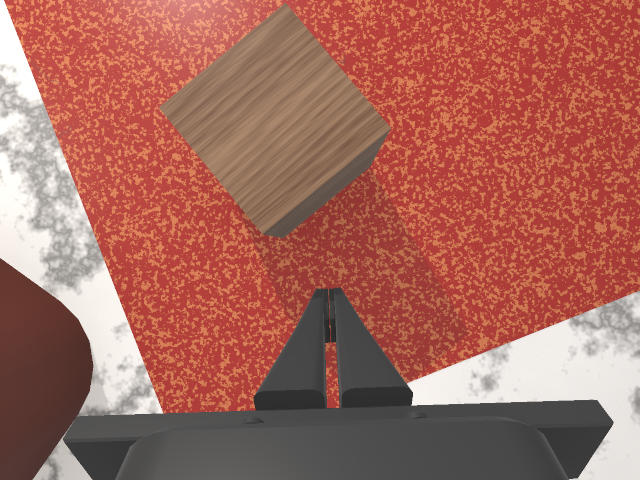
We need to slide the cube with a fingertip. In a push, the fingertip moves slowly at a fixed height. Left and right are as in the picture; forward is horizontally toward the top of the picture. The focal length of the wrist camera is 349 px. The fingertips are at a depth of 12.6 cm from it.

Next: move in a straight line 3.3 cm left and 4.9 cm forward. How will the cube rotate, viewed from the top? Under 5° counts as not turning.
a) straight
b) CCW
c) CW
c

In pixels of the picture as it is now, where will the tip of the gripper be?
(239, 164)

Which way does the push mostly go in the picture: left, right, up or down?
up

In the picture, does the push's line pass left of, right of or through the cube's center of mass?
Left of it
